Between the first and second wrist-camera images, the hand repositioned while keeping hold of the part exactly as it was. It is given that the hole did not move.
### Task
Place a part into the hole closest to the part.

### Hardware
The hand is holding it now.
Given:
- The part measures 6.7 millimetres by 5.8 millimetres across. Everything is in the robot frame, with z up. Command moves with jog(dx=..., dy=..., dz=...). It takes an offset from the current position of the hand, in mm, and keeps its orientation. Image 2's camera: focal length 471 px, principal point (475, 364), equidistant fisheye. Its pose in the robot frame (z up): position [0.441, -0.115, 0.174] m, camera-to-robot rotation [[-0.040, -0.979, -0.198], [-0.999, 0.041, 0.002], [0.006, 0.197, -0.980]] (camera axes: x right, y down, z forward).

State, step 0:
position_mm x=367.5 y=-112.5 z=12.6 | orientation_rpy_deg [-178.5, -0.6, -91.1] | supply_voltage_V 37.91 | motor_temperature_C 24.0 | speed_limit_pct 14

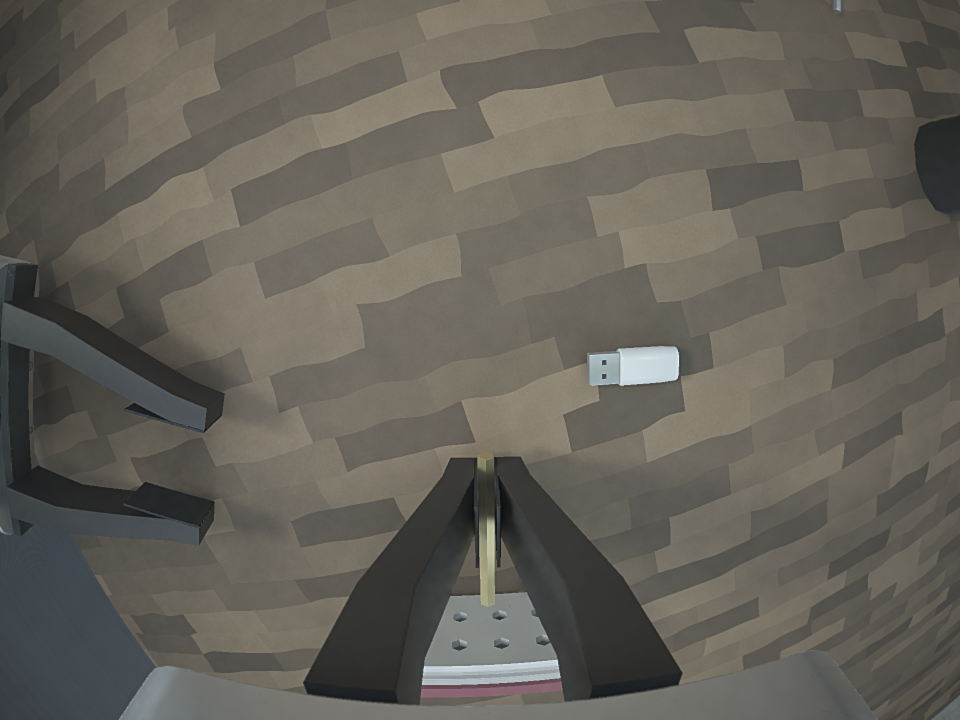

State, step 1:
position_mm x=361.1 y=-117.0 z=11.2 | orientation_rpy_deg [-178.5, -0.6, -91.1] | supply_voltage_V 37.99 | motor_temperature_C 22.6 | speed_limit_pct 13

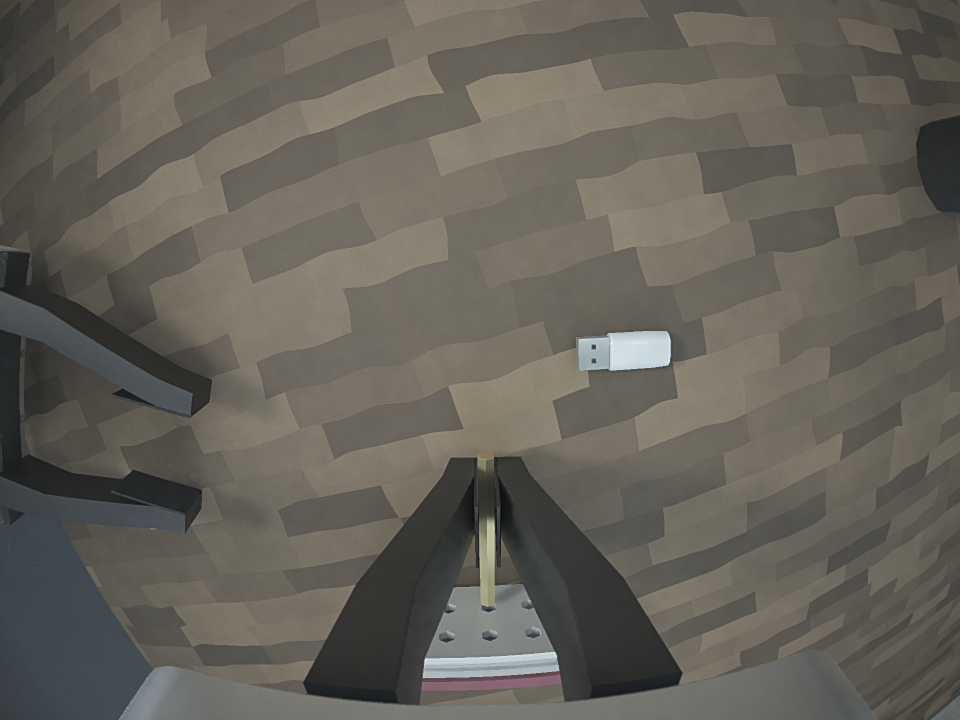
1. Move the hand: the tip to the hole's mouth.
jog(dx=-2.1, dy=-0.3, dz=0.6)
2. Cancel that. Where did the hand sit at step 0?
x=367.5 y=-112.5 z=12.6
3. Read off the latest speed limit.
13%
